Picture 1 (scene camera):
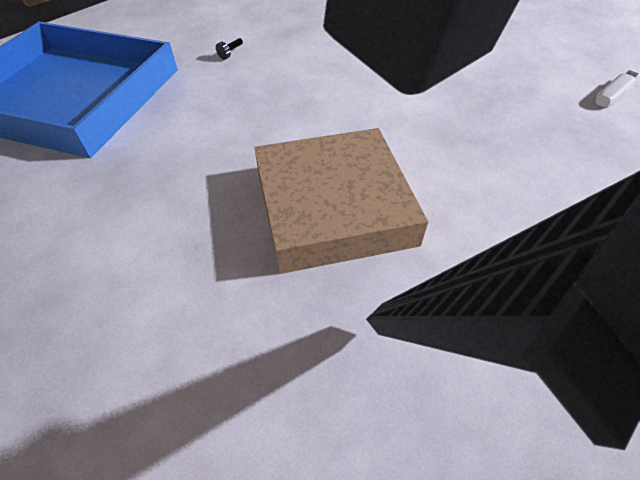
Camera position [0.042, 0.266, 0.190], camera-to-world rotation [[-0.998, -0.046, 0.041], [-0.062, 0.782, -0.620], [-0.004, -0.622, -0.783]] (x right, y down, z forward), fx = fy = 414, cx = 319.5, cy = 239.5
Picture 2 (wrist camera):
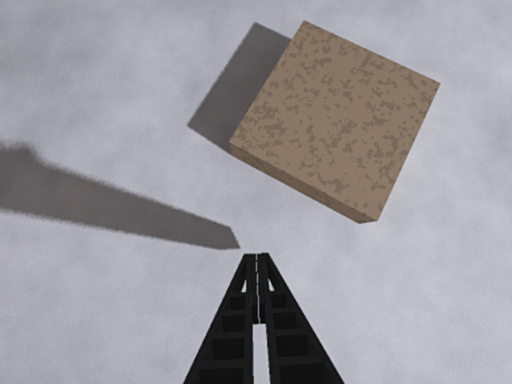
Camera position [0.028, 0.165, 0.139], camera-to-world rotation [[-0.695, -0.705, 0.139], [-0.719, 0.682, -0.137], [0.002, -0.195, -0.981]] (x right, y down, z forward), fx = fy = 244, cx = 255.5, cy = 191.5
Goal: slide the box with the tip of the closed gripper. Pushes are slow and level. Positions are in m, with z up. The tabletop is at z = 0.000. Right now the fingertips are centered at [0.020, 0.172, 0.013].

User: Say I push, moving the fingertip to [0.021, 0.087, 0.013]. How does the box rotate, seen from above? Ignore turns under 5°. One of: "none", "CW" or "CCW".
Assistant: CCW
